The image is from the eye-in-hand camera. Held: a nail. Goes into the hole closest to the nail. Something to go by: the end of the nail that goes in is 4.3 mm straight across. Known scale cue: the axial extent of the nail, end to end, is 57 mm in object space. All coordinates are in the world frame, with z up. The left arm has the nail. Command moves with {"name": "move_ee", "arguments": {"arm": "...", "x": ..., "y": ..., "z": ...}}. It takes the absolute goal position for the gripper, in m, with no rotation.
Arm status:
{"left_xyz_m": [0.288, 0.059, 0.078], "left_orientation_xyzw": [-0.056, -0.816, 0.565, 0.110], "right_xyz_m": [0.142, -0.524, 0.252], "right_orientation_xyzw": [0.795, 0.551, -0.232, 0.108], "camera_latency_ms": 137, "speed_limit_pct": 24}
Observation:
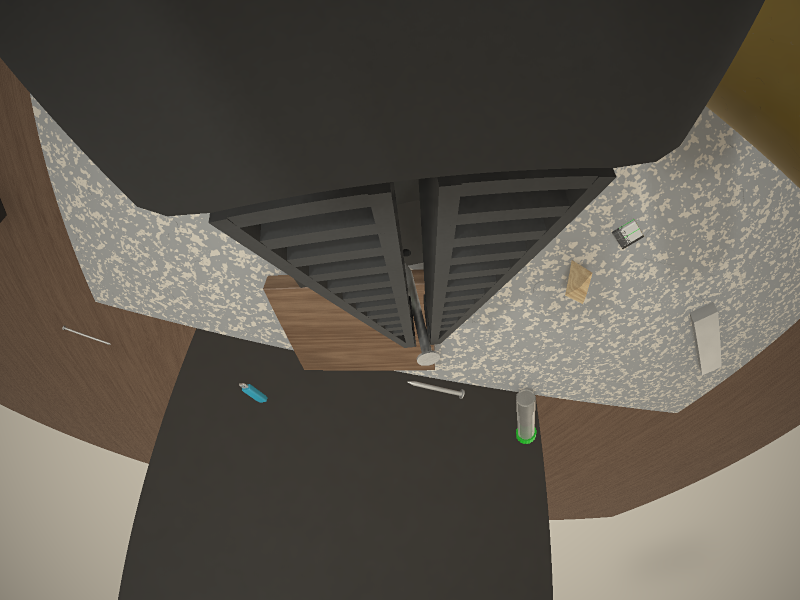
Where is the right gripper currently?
[0.142, -0.524, 0.252]
